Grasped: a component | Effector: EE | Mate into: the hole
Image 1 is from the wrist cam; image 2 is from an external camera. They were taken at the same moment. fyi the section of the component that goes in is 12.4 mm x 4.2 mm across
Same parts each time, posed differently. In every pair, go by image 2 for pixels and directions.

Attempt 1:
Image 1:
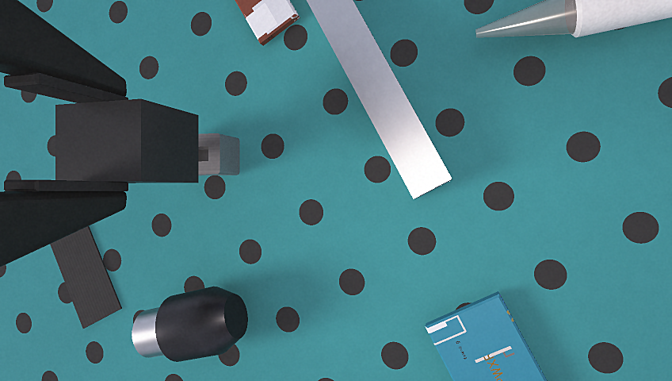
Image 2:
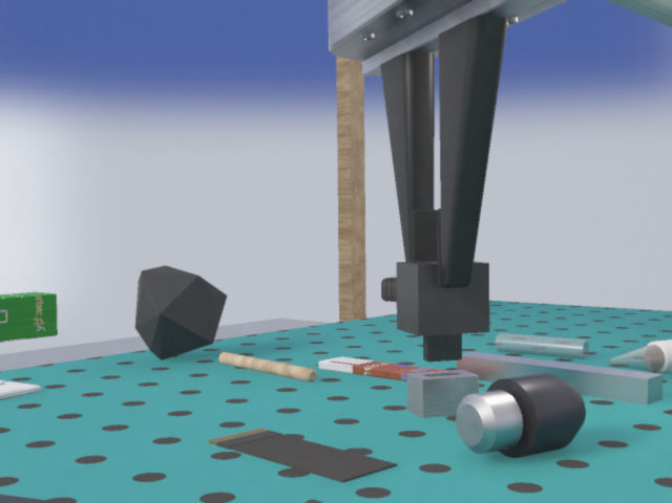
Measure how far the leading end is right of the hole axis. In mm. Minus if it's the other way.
0.0

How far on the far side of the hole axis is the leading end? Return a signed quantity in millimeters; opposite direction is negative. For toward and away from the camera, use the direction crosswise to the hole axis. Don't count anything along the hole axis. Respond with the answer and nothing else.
0.0

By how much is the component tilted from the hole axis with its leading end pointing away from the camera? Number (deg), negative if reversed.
0

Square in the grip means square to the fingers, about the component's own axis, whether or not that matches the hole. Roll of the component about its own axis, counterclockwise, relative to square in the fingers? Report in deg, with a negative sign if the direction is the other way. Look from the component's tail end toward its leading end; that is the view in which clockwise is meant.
0

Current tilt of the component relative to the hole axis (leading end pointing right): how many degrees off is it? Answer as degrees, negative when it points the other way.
0

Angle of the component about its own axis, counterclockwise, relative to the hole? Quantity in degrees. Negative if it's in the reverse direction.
0
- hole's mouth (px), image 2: (442, 374)

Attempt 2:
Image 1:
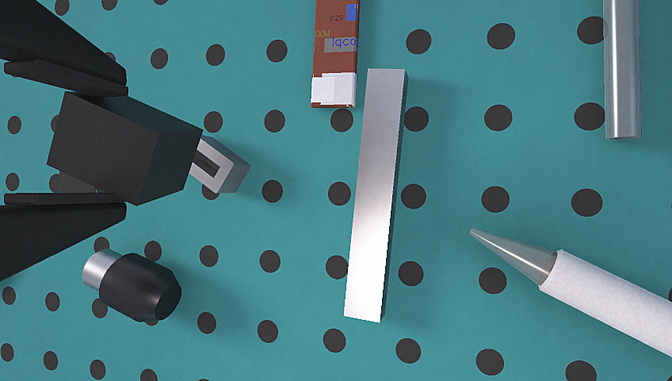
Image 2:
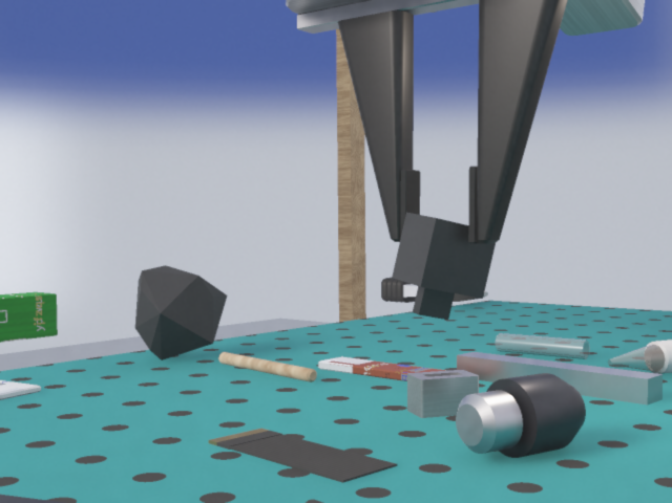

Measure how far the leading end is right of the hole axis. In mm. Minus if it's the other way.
-4.0

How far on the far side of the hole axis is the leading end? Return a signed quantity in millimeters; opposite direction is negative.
4.2

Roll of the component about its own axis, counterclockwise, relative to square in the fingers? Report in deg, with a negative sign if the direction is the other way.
-24

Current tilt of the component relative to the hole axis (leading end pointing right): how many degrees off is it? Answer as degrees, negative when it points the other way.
-13

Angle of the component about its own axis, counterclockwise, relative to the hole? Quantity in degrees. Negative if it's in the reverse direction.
9
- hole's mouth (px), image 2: (442, 374)

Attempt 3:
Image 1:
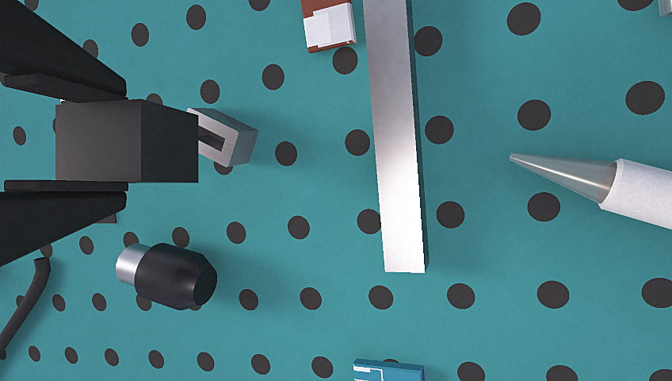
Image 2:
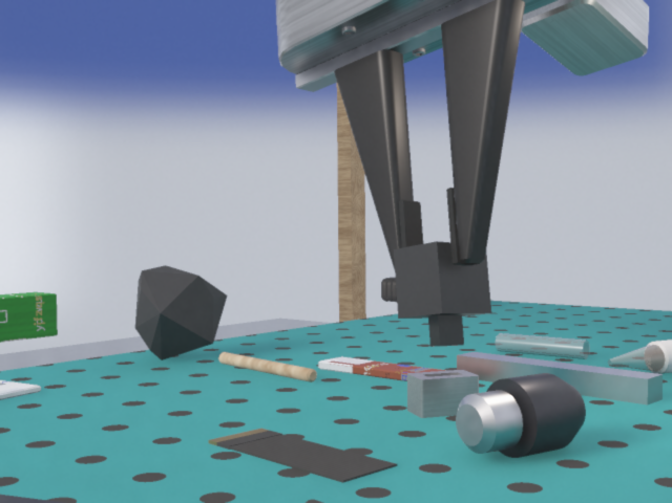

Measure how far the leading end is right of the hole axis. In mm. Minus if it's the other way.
1.7

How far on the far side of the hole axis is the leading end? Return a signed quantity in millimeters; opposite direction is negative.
-4.7

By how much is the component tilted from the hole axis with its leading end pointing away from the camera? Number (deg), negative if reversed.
-9

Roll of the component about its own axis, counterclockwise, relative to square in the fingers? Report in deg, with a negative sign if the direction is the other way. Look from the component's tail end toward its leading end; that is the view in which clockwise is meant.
0

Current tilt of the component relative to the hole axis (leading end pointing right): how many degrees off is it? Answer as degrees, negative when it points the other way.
4

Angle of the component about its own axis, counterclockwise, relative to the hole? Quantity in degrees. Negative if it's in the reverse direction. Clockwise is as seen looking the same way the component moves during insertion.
25
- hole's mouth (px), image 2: (442, 374)

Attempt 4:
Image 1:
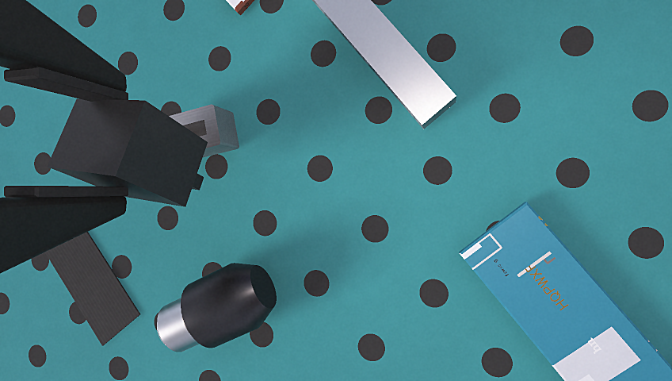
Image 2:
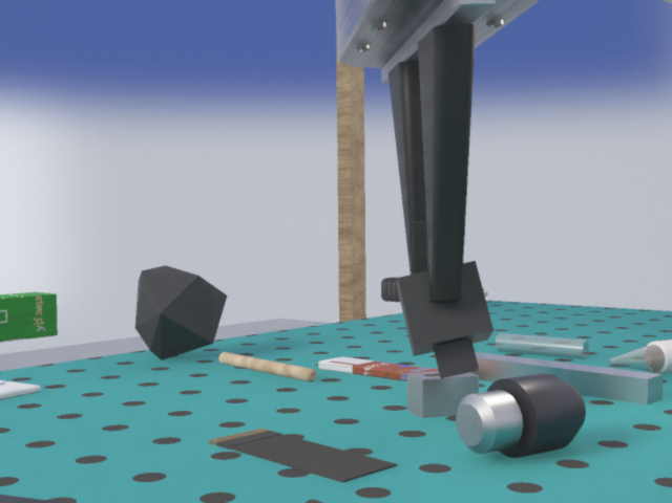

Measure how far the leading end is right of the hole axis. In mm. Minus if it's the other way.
5.5

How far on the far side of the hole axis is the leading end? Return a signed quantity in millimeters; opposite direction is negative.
-15.0

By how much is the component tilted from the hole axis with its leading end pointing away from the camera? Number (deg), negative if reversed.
-17

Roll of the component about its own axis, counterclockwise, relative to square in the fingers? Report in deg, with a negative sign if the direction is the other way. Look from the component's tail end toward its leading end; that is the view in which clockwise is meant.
-7

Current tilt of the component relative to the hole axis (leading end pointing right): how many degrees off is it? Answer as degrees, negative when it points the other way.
13

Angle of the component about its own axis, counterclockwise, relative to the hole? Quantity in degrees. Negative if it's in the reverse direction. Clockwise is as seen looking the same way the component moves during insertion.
-20
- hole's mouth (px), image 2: (442, 374)
